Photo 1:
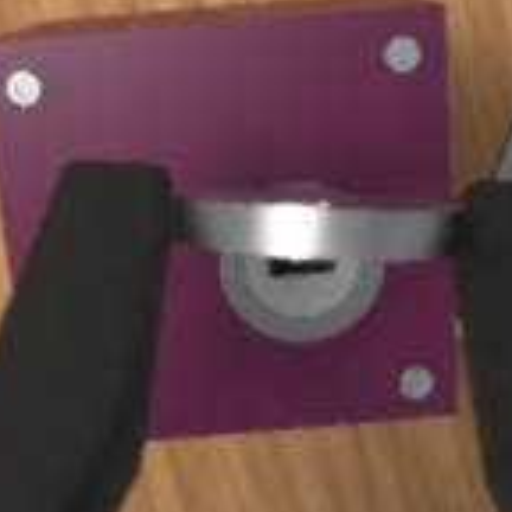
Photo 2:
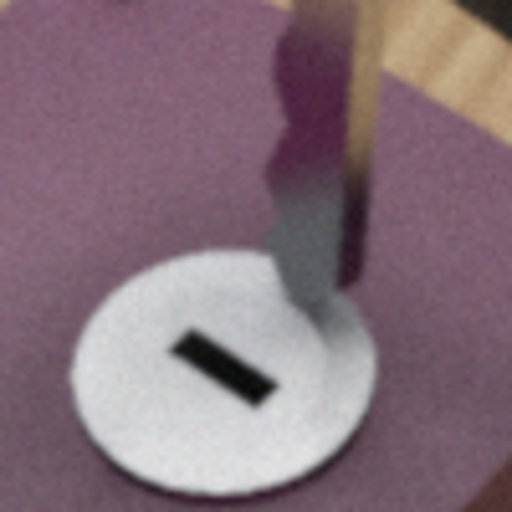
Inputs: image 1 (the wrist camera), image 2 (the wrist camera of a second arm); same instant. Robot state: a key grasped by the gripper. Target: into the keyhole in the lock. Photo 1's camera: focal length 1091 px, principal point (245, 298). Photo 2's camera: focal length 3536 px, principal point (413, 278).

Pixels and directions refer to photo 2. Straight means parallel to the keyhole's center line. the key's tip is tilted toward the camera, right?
yes
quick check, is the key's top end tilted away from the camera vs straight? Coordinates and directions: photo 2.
yes
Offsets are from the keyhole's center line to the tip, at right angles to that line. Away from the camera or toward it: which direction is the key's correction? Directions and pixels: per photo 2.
Toward the camera.
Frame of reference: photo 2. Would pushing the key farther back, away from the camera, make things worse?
Yes
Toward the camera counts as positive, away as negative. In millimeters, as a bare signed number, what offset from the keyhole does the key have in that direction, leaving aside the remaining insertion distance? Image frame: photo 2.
-6
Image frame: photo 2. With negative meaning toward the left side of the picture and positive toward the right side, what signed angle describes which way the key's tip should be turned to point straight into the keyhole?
+6°
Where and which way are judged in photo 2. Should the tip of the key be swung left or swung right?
It should be swung right.
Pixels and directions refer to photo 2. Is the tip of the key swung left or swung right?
It's swung left.
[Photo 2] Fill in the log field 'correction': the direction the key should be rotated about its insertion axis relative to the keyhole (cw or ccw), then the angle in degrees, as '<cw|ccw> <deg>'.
ccw 8
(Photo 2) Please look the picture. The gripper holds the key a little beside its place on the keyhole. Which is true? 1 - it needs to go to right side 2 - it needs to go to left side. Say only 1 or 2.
2
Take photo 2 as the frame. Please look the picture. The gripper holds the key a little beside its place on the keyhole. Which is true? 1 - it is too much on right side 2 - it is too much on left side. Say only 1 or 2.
1
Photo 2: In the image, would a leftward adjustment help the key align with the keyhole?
Yes
